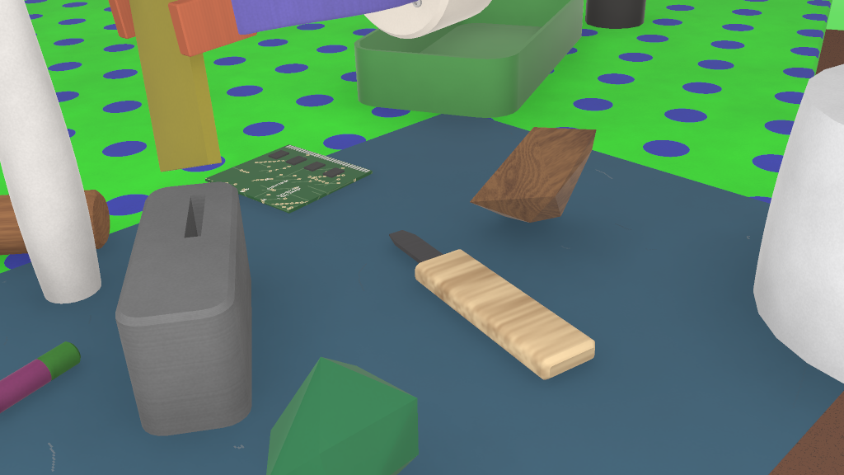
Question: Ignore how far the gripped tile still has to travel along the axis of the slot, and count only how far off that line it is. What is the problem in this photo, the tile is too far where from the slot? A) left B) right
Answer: B

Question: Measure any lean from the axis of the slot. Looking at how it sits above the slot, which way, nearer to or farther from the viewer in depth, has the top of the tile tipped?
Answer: Away from the viewer

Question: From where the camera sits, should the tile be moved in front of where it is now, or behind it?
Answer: in front
